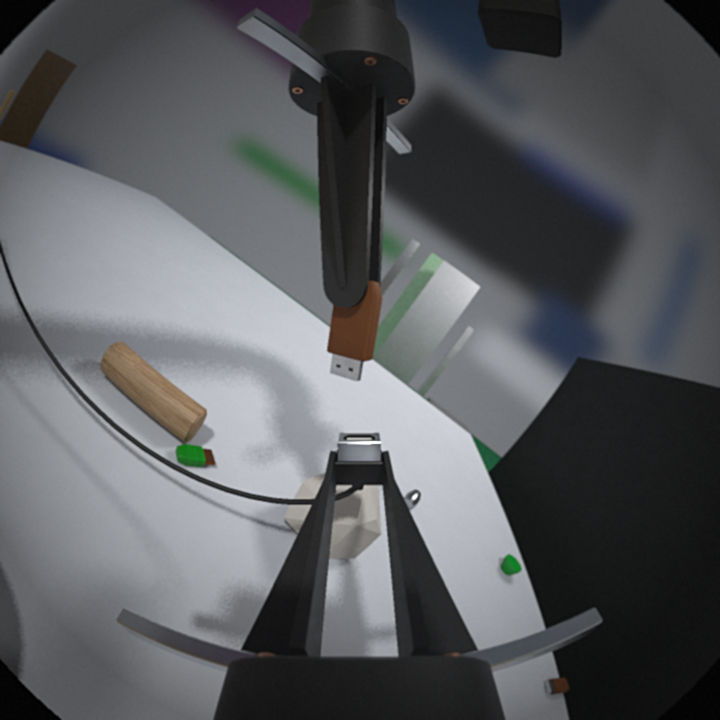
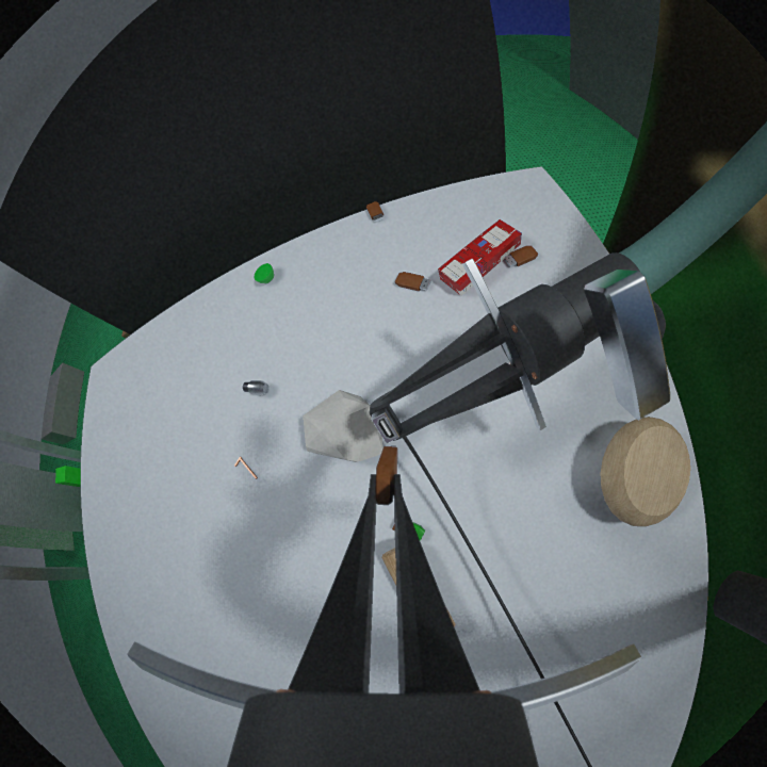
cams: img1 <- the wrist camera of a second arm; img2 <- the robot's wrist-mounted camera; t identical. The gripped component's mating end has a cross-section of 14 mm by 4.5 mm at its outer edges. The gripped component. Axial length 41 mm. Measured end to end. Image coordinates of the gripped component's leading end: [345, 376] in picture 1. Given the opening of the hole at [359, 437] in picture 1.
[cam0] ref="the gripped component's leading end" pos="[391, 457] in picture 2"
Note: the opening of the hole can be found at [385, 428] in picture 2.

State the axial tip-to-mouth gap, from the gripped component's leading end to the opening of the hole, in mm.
29.4 mm
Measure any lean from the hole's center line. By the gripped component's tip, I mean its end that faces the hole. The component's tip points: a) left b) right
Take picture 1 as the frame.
a
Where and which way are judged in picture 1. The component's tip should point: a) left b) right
b
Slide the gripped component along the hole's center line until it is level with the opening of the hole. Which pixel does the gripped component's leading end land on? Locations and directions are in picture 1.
[346, 438]
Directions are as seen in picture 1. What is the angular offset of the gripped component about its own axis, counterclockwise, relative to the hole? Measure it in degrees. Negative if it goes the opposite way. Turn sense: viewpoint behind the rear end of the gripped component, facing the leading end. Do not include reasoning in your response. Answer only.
-30
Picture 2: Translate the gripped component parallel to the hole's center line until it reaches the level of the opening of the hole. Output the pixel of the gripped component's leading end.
[391, 435]
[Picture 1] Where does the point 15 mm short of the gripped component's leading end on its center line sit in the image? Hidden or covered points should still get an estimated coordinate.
[351, 342]
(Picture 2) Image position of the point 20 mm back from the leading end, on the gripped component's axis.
[388, 471]
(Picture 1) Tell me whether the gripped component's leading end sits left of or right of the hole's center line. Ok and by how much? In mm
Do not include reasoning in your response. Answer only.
Left, 5.7 mm
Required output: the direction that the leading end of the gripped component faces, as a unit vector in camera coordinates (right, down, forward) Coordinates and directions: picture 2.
[0.12, -0.13, 0.98]
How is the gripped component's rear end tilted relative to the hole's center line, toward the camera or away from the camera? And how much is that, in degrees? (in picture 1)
Away, 2°
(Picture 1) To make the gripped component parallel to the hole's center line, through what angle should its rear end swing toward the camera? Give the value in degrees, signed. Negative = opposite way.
2
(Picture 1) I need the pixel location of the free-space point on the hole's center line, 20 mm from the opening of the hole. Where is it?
[359, 396]
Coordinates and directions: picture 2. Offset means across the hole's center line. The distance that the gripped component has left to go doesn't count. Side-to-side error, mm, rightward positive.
3.4 mm
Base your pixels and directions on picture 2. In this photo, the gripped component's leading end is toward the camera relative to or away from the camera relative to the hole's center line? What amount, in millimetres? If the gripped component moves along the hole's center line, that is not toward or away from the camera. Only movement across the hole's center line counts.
Away, 4.7 mm
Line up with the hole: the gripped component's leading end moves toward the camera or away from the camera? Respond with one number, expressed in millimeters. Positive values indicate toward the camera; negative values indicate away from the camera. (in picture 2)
4.7
